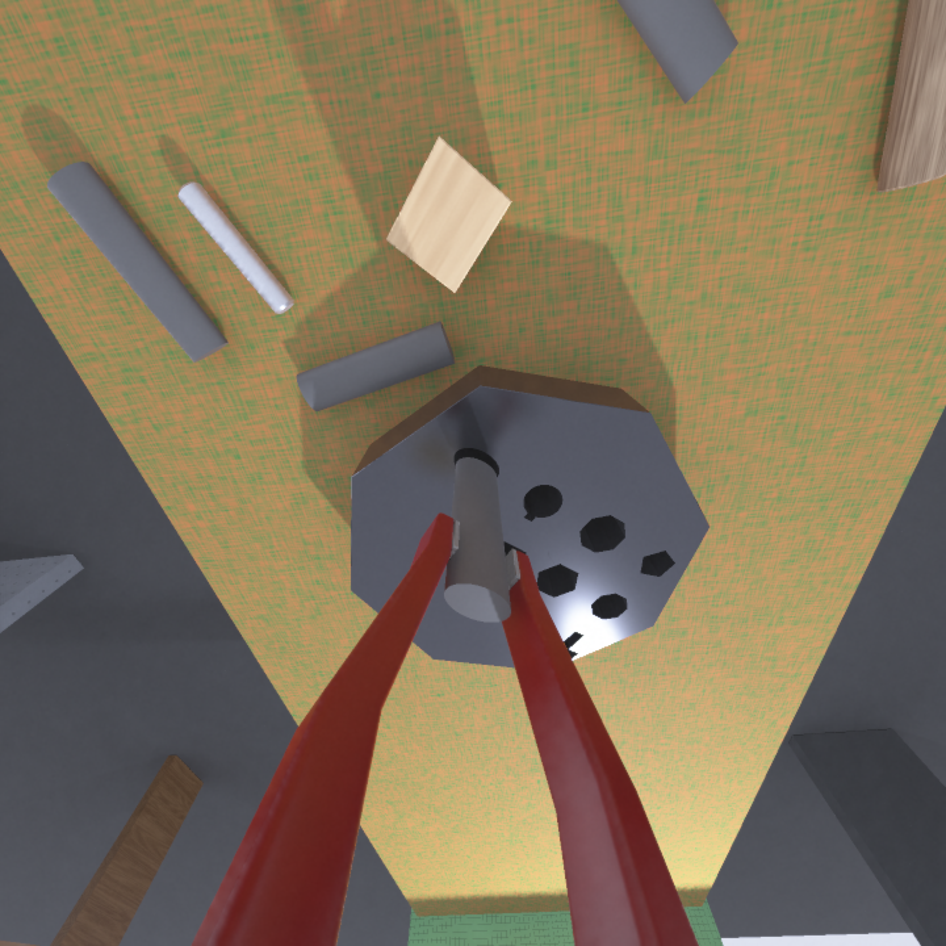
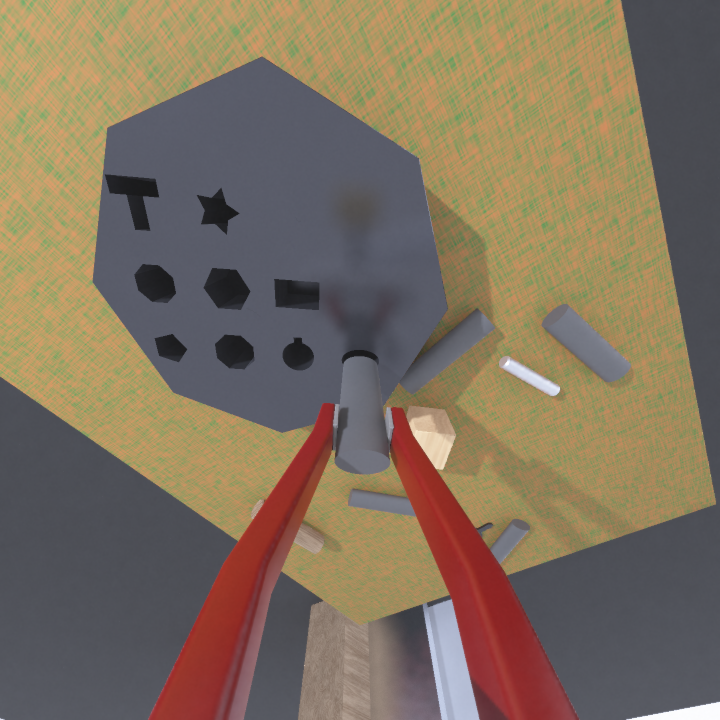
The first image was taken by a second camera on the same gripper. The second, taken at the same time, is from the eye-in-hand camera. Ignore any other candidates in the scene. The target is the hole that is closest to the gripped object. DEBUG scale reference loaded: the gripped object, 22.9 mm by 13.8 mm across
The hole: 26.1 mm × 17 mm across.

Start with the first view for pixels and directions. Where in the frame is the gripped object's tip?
(476, 472)

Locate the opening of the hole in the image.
(476, 465)

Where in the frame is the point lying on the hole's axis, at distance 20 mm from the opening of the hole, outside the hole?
(477, 484)

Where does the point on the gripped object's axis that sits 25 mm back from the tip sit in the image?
(476, 499)

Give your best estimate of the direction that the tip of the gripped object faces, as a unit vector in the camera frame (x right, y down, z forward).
[0.00, -0.48, 0.88]

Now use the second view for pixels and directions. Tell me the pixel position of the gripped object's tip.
(360, 365)

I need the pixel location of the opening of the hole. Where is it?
(360, 360)

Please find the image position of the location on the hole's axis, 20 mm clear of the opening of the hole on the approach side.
(360, 375)

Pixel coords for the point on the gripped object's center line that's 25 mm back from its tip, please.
(360, 385)

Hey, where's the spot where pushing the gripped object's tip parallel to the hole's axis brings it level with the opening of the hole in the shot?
(360, 360)

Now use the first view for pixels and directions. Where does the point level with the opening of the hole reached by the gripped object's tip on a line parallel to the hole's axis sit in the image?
(476, 465)

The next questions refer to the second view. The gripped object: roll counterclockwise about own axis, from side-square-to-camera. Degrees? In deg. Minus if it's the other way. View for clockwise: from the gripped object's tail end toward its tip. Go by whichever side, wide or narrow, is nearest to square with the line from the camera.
-6

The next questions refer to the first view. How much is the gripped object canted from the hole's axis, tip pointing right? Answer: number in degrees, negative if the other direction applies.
0
